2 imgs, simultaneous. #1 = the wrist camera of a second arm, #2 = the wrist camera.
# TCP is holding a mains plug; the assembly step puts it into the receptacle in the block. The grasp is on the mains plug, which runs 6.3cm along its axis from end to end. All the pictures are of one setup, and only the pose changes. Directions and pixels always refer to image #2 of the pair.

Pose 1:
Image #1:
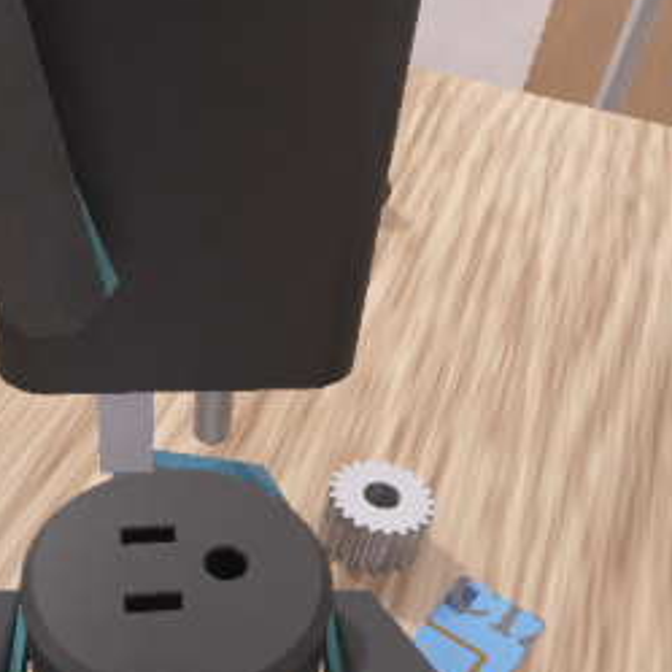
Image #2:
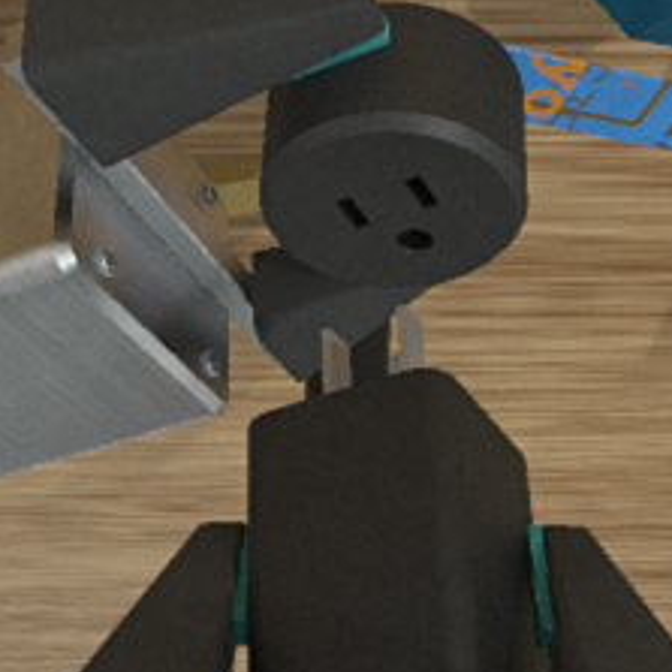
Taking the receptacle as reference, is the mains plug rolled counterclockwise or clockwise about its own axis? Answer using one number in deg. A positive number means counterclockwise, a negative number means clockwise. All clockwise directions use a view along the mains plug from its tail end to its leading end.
-0.6
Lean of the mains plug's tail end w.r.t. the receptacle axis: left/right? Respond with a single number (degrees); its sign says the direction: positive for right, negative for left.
4.4

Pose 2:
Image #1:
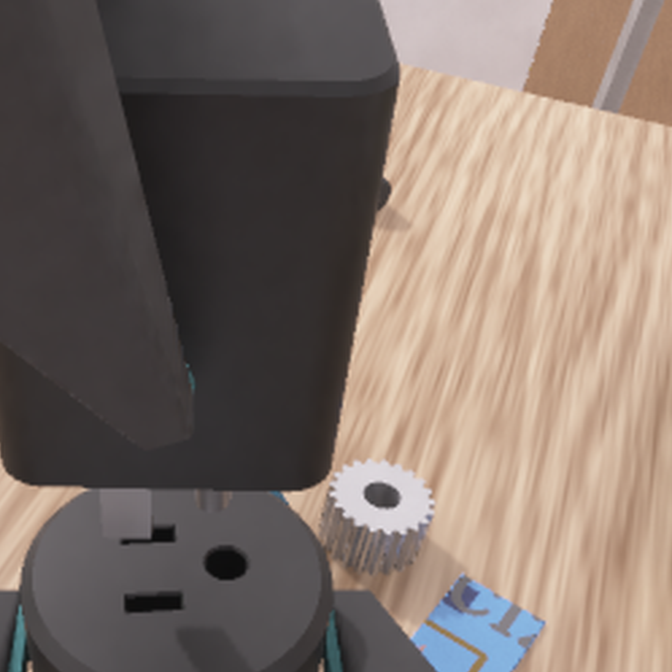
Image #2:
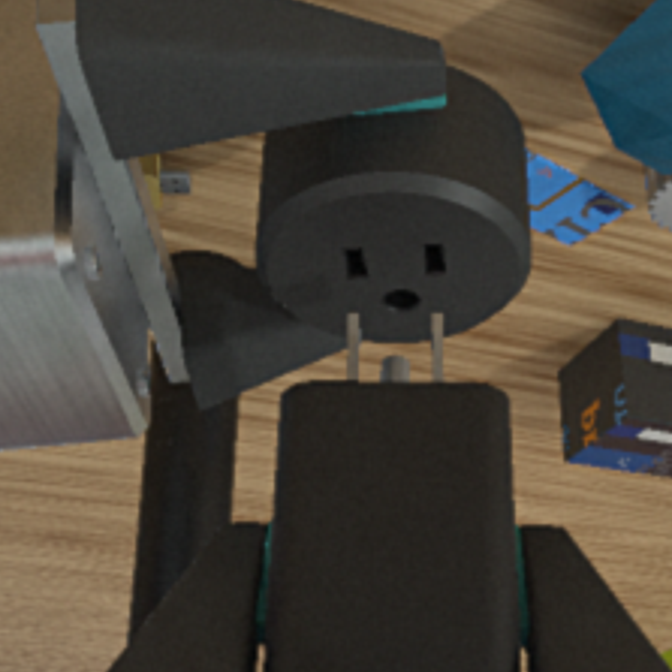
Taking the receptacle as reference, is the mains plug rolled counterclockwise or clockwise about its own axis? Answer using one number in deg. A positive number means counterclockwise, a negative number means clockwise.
-6.1
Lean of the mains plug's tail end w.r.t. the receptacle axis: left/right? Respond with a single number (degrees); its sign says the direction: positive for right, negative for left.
0.0
